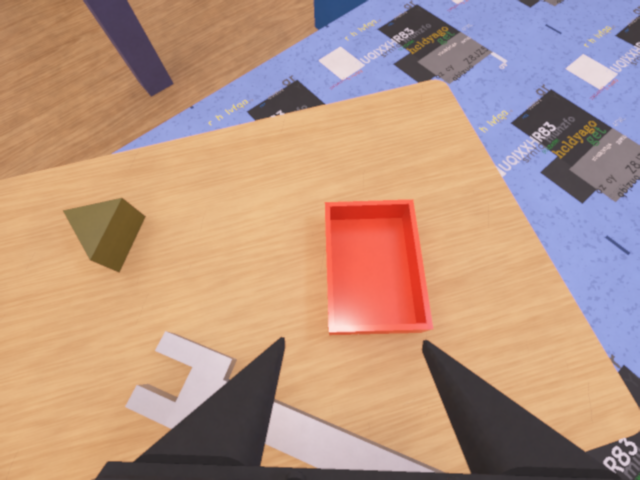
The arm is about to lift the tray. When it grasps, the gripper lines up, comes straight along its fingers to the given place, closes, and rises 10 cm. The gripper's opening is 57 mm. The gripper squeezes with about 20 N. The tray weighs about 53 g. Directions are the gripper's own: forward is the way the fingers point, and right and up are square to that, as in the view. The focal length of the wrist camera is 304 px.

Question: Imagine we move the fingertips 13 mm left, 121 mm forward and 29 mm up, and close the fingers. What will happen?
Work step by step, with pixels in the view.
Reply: Open fingertips: [289, 211] and [363, 211]
Their height above the table: 43 mm
Way in: clear.
Between the pads: nothing. They close 15 mm short of it.
Answer: The fingers miss it, and close on air.
